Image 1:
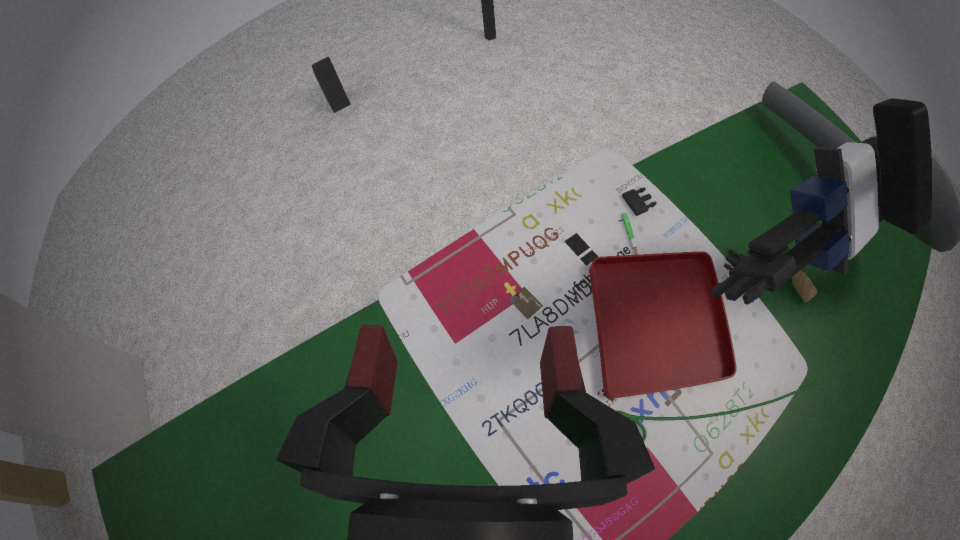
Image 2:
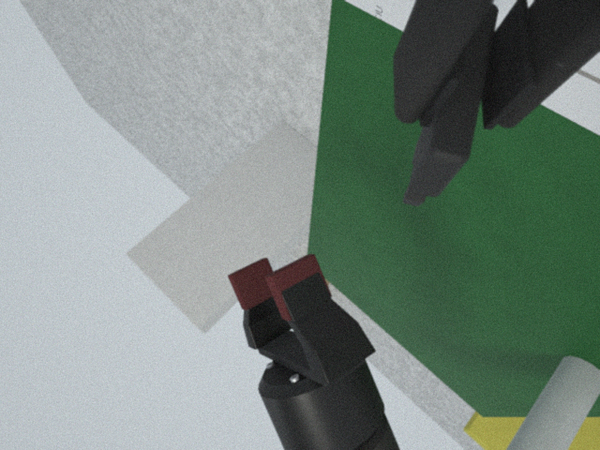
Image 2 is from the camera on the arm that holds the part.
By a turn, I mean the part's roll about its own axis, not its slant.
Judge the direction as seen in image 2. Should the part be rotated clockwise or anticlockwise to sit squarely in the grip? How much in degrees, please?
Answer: 14 deg anticlockwise
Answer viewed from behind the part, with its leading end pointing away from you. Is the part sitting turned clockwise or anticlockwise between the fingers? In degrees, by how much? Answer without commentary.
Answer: 14 deg clockwise
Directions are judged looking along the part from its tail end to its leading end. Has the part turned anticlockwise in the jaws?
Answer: No
